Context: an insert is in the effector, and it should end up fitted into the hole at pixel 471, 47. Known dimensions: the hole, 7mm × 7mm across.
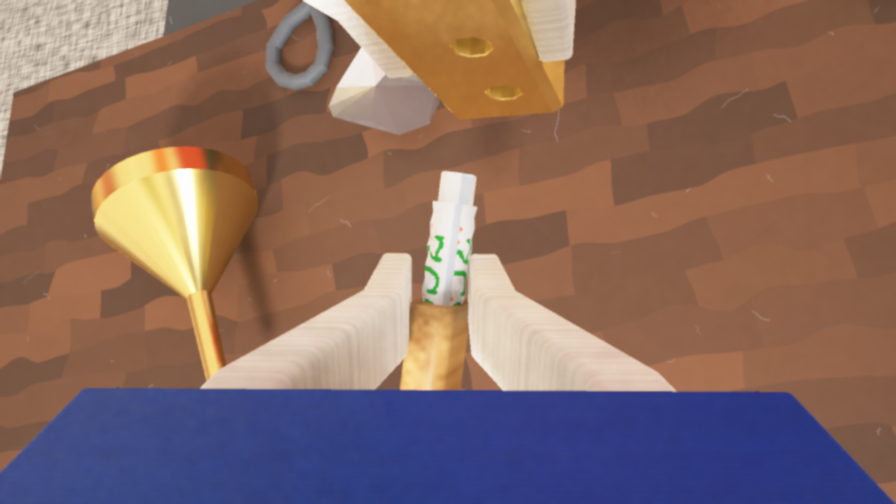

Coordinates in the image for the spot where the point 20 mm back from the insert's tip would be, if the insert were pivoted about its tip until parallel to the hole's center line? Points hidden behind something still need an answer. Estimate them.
[454, 269]
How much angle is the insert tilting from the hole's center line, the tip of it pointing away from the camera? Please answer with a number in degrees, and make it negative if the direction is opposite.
-12
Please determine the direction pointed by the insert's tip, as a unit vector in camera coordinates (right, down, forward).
[0.13, -0.99, -0.06]
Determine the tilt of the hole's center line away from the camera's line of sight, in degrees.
64
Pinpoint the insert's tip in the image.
[459, 173]
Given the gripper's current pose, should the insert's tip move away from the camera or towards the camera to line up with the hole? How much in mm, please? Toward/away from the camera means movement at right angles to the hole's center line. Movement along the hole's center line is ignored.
20 mm towards
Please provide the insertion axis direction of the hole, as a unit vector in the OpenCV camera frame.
[0.05, -0.99, 0.14]
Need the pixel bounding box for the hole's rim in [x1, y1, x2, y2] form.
[451, 37, 491, 56]
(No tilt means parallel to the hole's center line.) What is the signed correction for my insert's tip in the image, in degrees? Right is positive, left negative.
-4°
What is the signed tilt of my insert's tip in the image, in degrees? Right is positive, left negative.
4°
